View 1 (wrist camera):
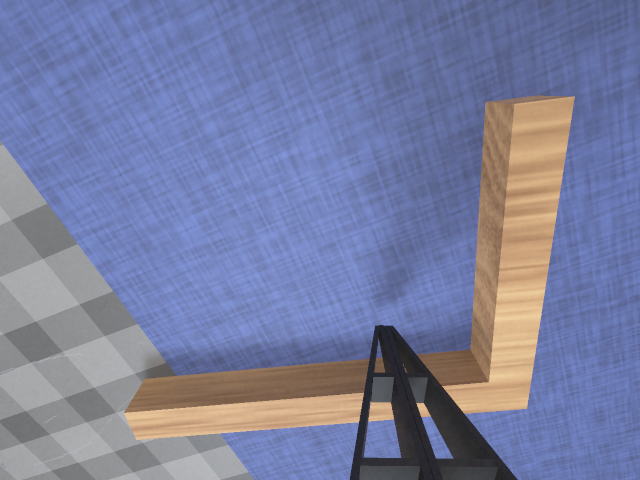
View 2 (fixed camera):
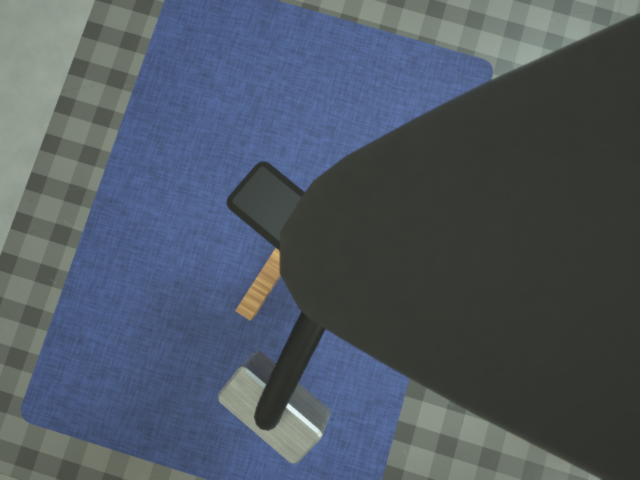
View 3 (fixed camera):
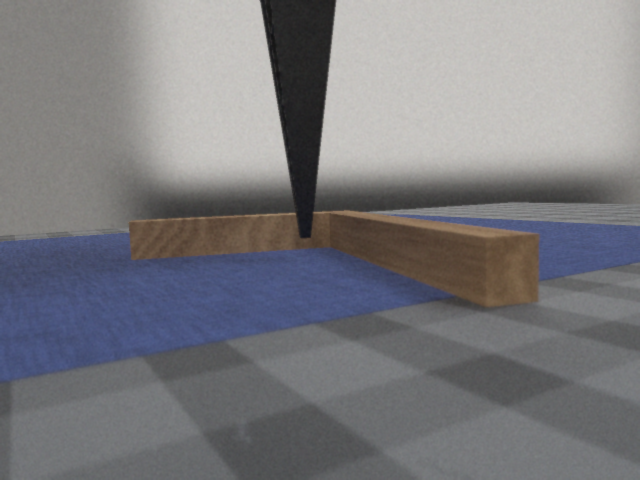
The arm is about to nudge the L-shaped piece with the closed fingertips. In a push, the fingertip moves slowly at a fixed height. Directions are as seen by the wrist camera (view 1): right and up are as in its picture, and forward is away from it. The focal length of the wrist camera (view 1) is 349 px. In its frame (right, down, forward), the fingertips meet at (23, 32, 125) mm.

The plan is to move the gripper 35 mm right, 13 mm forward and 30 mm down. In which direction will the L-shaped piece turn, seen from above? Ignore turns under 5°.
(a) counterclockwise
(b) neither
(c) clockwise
c

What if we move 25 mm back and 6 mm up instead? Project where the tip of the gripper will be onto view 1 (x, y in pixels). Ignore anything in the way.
(399, 333)

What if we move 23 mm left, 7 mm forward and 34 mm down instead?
(319, 414)

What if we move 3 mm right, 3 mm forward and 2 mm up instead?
(390, 323)

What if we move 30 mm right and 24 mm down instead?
(468, 396)
